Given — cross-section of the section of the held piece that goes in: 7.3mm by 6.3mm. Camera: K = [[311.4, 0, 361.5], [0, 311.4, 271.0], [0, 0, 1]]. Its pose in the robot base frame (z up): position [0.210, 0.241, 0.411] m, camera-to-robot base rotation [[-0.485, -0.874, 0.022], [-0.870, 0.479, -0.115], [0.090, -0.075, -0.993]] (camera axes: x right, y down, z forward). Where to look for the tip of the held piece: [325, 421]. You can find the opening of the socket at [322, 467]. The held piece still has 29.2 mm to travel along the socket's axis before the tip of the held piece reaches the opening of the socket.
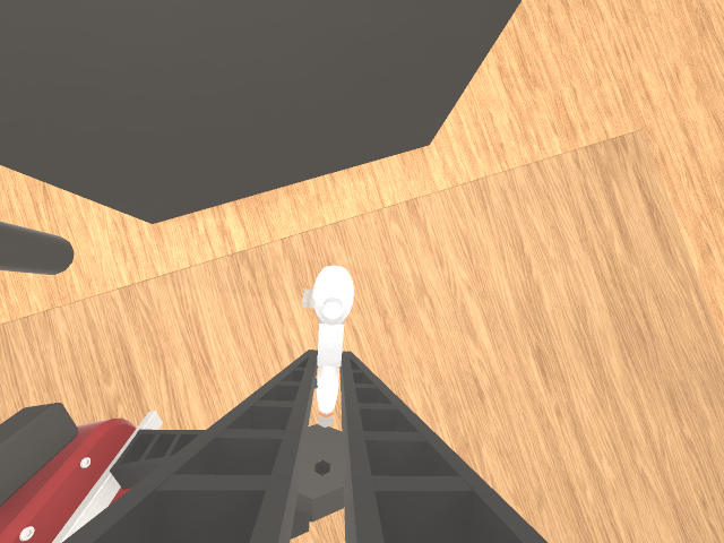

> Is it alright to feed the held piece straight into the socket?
Yes. It's lined up and straight, so slide it straight in.
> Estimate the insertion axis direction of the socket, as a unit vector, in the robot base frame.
[-0.76, 0.48, -0.43]
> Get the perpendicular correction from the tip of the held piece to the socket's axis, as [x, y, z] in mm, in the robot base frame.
[0.0, 0.0, 0.0]
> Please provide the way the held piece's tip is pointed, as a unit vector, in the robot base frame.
[-0.76, 0.48, -0.43]
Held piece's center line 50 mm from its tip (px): [331, 324]
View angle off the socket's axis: 37°
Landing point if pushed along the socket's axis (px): [322, 467]
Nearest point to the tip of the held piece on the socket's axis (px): [325, 421]
